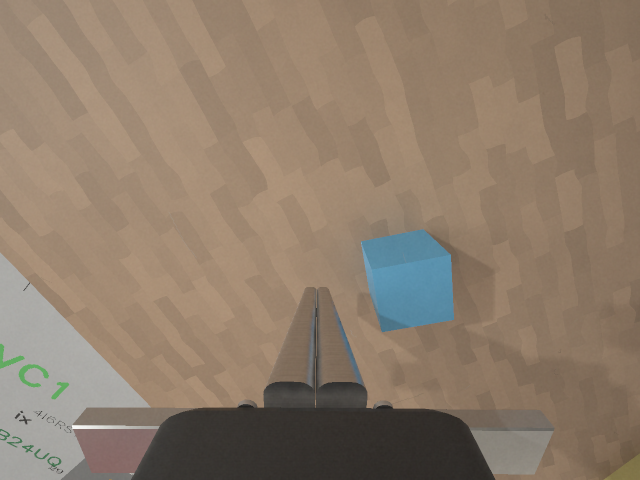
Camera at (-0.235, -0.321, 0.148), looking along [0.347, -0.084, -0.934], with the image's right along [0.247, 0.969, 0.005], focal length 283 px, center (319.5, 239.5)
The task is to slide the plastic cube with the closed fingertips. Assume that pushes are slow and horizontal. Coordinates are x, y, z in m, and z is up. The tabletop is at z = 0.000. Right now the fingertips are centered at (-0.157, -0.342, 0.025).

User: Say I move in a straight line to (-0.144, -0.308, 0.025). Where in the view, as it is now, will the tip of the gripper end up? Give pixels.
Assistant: (388, 308)

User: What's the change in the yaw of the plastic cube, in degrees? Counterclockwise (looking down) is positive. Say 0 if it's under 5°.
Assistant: 18

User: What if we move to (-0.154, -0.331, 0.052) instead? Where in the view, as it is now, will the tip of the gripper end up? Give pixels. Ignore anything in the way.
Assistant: (344, 337)

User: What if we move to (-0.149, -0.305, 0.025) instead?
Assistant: (390, 298)
